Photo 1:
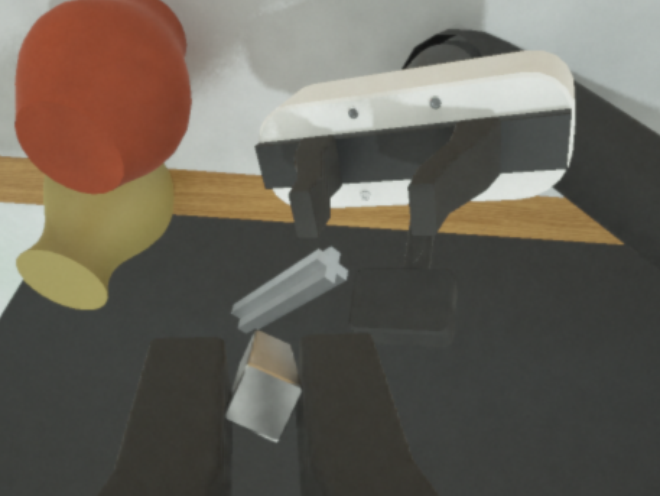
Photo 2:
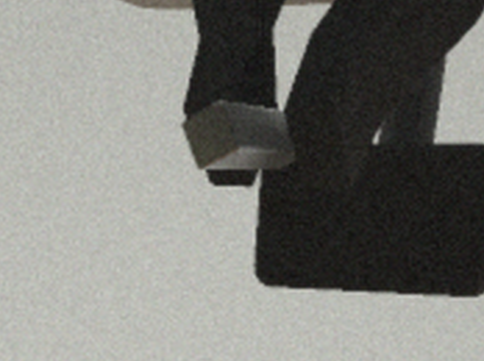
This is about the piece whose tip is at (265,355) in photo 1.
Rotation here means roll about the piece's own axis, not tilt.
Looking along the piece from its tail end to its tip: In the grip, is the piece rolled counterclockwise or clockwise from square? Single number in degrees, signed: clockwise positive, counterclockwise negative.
26

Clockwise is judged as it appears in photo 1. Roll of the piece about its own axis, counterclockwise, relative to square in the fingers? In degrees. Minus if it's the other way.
-26

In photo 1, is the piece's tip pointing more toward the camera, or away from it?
Away

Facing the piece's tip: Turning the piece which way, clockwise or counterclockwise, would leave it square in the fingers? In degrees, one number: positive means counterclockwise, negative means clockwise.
-26
